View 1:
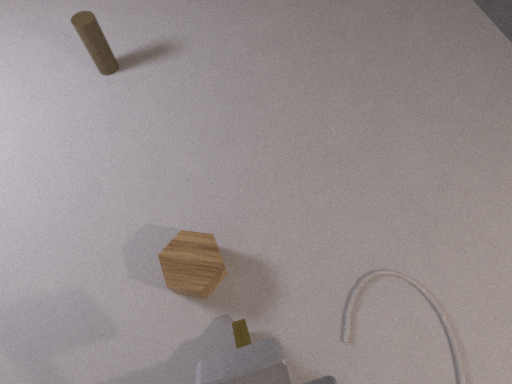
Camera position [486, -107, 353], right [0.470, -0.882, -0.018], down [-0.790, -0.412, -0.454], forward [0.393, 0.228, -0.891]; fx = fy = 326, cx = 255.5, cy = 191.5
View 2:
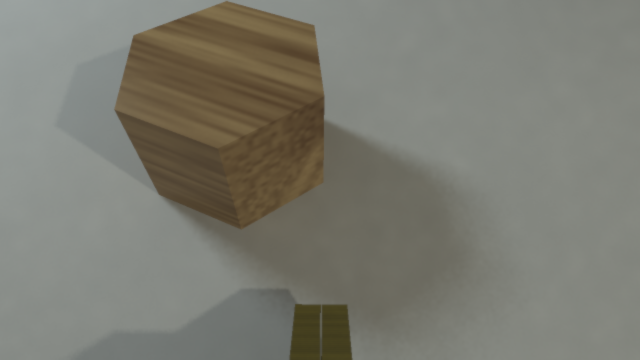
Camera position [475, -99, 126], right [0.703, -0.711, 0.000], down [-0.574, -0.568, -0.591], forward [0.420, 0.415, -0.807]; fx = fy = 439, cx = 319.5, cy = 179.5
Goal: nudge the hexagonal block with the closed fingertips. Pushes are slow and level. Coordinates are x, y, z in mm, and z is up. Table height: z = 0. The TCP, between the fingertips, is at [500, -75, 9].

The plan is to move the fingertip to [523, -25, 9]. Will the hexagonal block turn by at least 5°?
No.

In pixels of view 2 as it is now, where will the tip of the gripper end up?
[262, 175]

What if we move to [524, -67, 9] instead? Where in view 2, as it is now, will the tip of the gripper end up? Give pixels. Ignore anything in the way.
[361, 255]

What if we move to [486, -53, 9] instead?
[228, 313]

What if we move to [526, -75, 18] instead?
[388, 255]
